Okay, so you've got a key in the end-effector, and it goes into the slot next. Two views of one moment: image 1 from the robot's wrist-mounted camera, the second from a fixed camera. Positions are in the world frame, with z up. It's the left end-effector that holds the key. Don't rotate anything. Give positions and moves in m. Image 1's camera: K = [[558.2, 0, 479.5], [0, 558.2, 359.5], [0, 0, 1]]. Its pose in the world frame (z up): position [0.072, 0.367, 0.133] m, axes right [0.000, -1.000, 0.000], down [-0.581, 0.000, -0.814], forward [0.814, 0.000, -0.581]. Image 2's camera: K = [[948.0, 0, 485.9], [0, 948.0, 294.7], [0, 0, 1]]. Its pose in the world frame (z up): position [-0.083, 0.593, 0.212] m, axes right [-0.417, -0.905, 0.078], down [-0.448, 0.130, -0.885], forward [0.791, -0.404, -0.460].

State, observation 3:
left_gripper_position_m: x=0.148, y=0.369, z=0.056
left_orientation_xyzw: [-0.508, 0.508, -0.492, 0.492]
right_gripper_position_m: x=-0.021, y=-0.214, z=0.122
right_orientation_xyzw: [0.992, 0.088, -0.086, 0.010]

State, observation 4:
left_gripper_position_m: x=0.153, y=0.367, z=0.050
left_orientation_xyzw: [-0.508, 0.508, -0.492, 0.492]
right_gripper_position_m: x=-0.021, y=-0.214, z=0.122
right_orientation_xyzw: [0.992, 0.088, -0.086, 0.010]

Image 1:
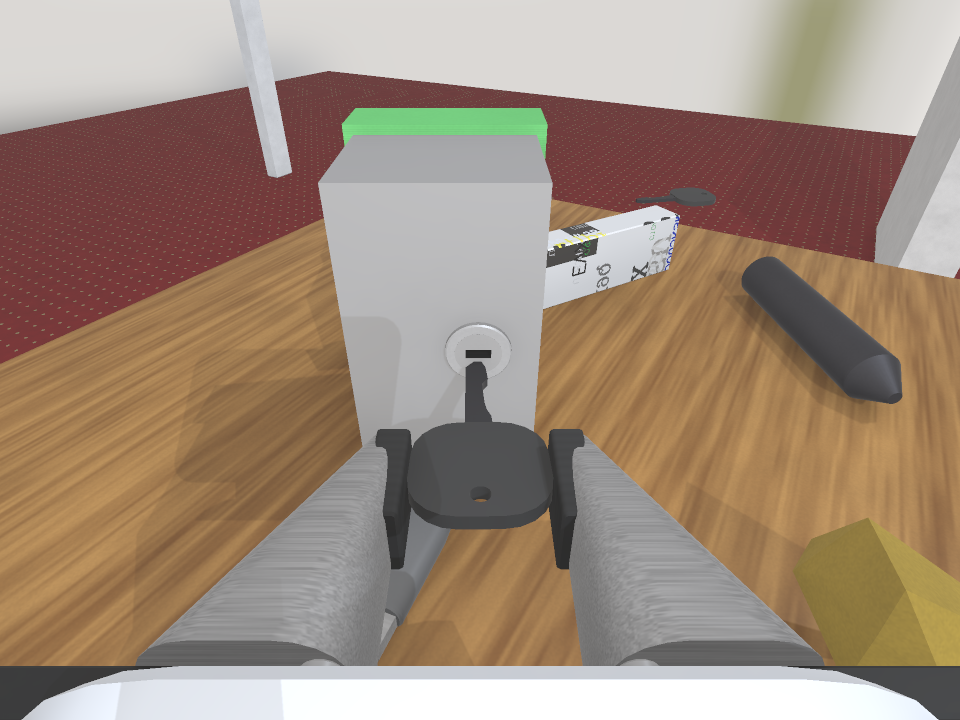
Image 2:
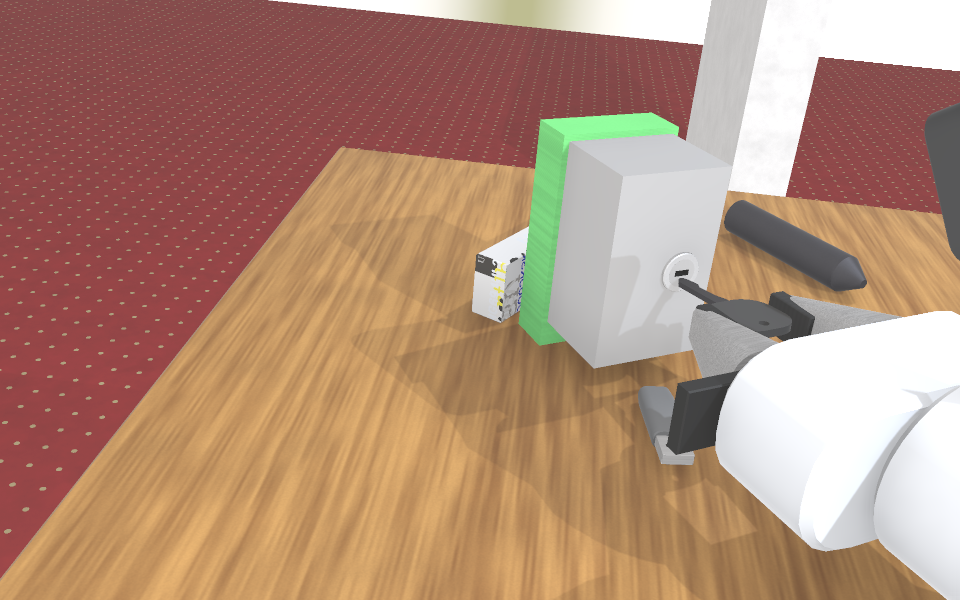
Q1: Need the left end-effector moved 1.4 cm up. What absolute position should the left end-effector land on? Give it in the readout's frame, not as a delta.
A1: x=0.153, y=0.367, z=0.064
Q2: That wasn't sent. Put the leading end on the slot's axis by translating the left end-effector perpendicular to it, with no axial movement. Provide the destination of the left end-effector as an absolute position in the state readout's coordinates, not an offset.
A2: x=0.153, y=0.367, z=0.053
